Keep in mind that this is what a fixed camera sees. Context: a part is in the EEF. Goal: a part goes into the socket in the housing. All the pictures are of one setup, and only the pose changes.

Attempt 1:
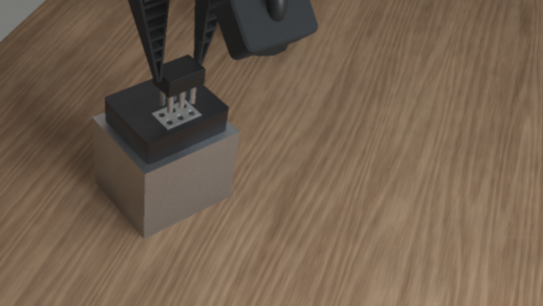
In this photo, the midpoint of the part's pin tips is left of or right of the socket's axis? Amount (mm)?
0 mm
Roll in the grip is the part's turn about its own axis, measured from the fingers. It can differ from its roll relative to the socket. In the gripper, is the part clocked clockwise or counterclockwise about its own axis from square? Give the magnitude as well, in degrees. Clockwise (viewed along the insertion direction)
0°
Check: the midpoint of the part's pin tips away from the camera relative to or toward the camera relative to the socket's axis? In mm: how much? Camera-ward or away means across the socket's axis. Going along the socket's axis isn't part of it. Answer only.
0 mm
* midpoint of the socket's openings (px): (176, 113)
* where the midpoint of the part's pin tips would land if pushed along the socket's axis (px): (176, 113)

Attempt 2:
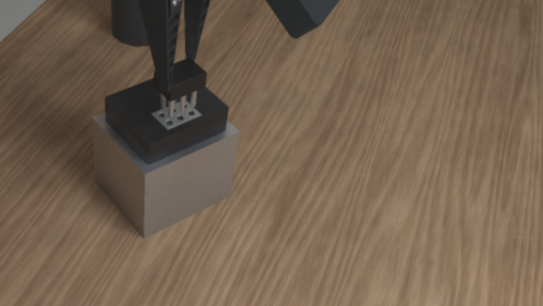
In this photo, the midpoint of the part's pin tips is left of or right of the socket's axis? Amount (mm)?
right, 1 mm
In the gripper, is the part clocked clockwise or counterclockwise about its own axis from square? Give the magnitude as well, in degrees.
clockwise, 28°
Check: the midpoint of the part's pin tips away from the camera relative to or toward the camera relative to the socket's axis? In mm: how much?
toward, 3 mm
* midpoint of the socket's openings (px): (176, 113)
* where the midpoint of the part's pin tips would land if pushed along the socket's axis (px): (177, 115)

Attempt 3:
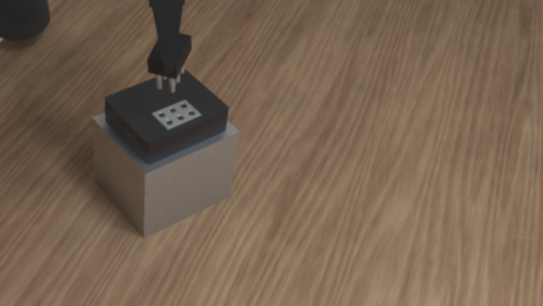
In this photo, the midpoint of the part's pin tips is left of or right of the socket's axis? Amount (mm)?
left, 7 mm
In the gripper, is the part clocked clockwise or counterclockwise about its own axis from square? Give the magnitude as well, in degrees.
clockwise, 25°
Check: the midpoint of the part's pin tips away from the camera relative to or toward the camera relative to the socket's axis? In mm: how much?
away, 7 mm
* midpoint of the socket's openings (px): (176, 113)
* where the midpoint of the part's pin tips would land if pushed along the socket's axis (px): (169, 107)

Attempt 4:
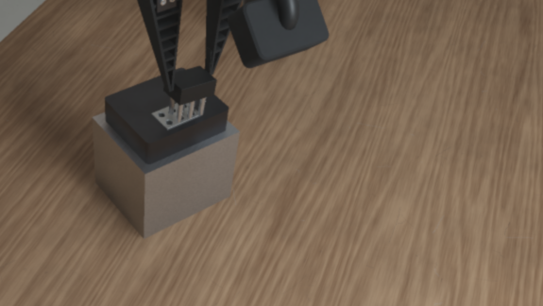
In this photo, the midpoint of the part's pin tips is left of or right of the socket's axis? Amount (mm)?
right, 8 mm
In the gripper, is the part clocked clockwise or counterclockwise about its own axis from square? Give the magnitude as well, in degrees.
clockwise, 1°
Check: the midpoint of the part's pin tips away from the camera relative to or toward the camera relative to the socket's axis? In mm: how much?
toward, 1 mm
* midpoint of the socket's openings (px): (176, 113)
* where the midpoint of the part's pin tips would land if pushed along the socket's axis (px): (185, 114)

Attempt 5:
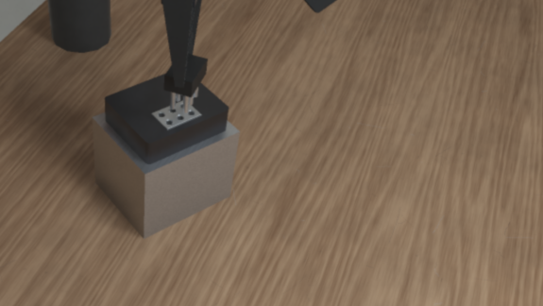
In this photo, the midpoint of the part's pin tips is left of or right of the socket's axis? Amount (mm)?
right, 6 mm
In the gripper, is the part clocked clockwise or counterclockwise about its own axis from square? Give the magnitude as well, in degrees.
clockwise, 12°
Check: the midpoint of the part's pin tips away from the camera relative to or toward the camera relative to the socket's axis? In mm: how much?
away, 4 mm
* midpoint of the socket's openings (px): (176, 113)
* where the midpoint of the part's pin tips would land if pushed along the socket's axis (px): (183, 110)

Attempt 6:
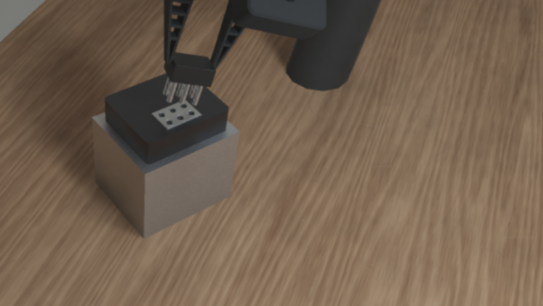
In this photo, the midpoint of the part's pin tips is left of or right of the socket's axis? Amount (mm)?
right, 2 mm
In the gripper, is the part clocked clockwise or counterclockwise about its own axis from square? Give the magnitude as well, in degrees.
clockwise, 3°
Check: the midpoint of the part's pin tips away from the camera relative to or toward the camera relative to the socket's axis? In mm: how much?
away, 2 mm
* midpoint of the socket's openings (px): (176, 113)
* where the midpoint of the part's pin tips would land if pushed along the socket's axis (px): (178, 112)

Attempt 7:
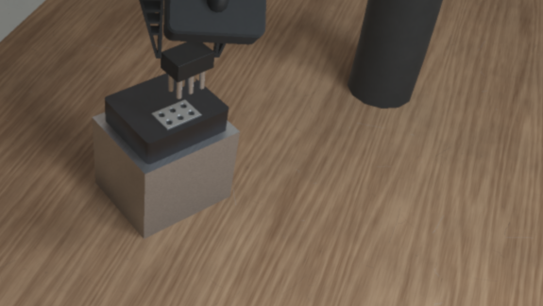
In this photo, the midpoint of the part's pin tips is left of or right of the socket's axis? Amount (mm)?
right, 7 mm
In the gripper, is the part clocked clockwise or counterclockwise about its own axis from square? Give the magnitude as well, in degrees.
counterclockwise, 30°
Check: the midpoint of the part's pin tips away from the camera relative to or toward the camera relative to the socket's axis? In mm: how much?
toward, 1 mm
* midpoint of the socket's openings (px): (176, 113)
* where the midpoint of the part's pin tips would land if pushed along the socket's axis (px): (184, 114)
